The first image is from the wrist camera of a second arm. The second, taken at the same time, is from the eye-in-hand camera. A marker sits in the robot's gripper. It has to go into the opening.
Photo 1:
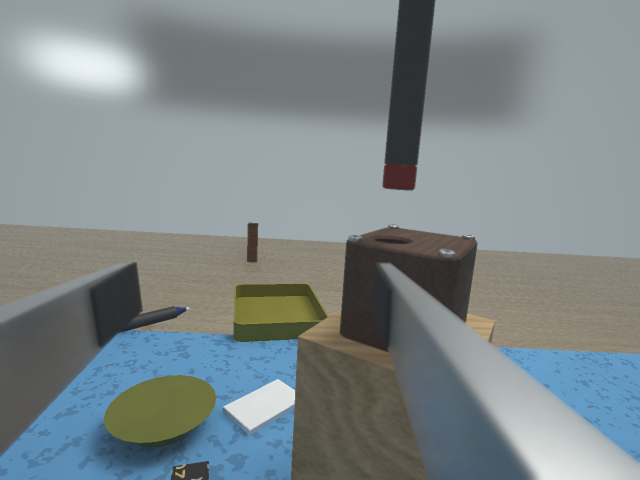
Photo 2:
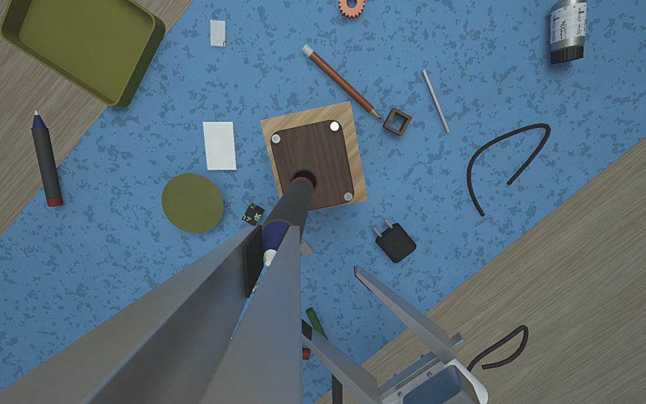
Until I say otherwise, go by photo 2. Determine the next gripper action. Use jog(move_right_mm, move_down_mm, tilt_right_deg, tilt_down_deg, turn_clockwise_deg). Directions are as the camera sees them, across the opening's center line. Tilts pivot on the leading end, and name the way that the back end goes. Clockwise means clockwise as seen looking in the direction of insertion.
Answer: jog(-0.6, 0.8, 0, 0, 0)
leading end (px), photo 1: (398, 189)
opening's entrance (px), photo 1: (391, 239)
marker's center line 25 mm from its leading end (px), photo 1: (403, 138)
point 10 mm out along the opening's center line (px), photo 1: (393, 220)
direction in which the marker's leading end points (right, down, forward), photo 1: [-0.06, 0.98, 0.19]
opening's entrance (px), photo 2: (303, 183)
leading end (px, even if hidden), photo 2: (301, 188)
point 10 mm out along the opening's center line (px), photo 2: (302, 185)
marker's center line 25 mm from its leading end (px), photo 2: (298, 196)
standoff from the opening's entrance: 26.2 mm
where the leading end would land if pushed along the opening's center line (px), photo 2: (304, 182)
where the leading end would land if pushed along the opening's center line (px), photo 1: (393, 239)
